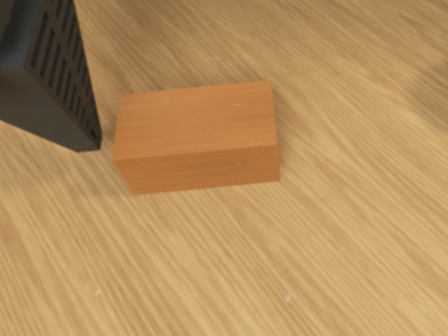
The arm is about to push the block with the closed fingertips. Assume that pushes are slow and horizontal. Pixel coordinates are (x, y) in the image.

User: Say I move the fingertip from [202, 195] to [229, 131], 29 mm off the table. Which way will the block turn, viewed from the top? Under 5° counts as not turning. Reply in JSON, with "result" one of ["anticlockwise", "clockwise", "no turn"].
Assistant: {"result": "anticlockwise"}
